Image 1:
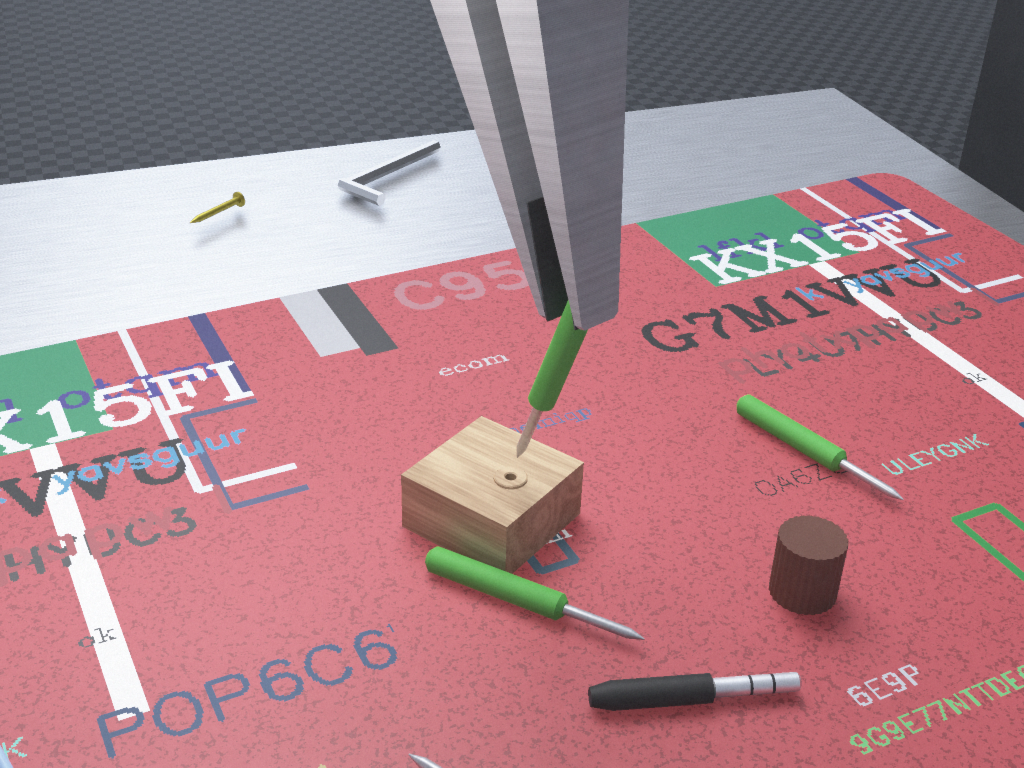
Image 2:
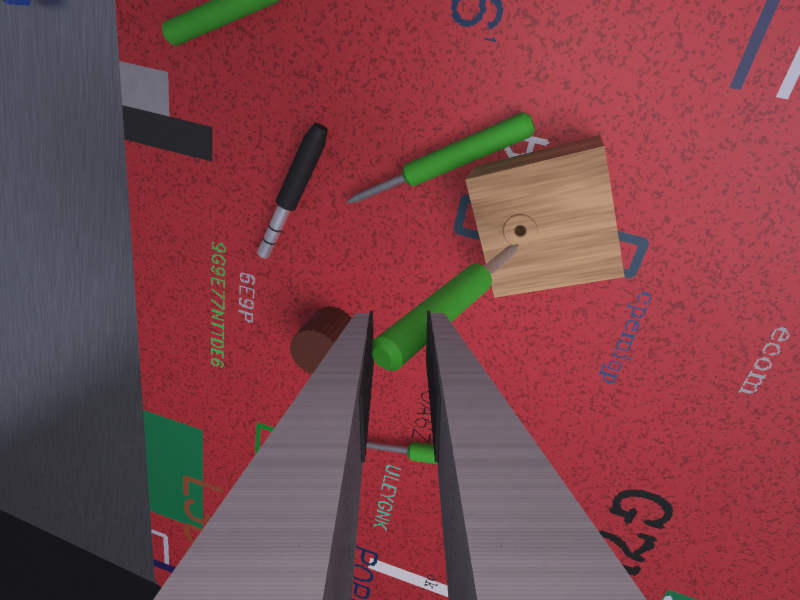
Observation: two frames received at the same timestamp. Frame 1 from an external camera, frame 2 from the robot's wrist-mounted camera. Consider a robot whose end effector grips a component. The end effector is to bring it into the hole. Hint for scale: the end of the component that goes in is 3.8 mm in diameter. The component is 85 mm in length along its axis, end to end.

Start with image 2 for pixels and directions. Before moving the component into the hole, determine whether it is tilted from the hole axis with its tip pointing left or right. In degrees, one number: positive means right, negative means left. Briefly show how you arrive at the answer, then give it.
Tip at [517, 244]
50 mm back along its center line: [450, 301]
If it were straight, that would be at [505, 302]
The difference has a component of 54.7 px left
At about 3.49 px/mm, that's 54.7 / 3.49 = 15.7 mm
Its rear end leans asin(15.7 / 50) = 18° that way, so its tip points right
=> 18
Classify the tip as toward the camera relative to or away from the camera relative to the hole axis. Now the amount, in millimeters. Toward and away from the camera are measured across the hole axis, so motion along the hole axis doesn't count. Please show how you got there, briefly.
Image 2: tip at [517, 244], hole at [519, 231]
Image 1: tip at [517, 457], hole at [510, 476]
Let g be the gap along the axis, d the offset away from image 2's camera, and s the offset to the right in image 2
s ≈ 0.4 mm
In image 2 it looks 4.9 mm out along the axis: 0.31 g + 0.95 d = 4.9
In image 1 it looks 6.9 mm out along the axis: 0.79 g + 0.31 d + 0.52 s = 6.9
Solving: g = 7.4 mm, d = 2.7 mm
=> Away, 2.7 mm
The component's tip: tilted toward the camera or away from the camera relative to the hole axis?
Toward
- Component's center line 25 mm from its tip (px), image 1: [536, 413]
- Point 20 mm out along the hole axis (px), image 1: [512, 431]
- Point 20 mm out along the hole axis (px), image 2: [515, 249]
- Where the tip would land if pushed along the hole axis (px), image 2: [519, 238]
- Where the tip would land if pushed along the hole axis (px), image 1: [516, 473]
